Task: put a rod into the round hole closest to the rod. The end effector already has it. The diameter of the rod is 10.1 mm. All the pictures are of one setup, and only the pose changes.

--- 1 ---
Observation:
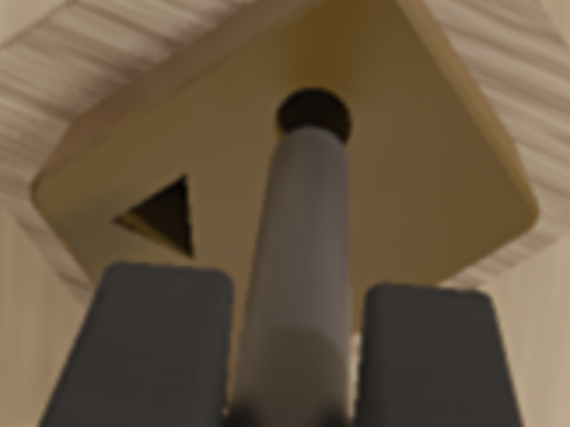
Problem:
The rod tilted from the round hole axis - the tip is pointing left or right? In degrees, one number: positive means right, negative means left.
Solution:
0
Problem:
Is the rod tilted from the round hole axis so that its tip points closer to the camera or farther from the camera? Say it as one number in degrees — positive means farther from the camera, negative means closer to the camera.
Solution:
0
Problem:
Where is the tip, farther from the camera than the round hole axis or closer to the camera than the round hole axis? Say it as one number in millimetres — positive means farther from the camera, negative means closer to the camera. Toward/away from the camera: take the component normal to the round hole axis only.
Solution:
0.0
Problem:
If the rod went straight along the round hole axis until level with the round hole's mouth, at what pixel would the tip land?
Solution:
(313, 125)

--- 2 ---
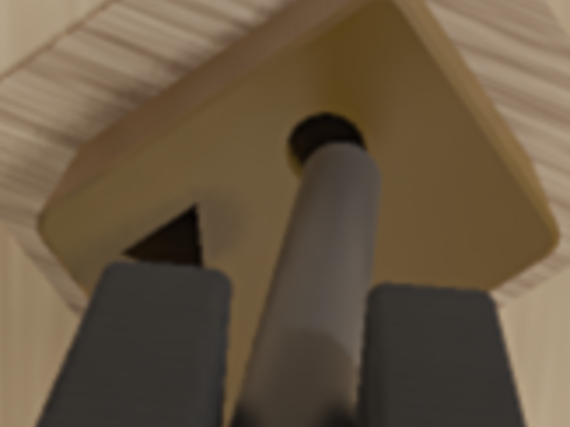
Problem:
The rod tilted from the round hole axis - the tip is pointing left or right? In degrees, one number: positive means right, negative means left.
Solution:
+3
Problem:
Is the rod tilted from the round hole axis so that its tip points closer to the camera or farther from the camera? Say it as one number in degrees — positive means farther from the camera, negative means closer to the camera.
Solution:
+2
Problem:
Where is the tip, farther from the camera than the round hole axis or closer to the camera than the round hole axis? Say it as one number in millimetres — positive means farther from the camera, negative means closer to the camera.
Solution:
+0.1
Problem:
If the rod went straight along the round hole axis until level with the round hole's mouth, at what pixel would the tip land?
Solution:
(342, 152)
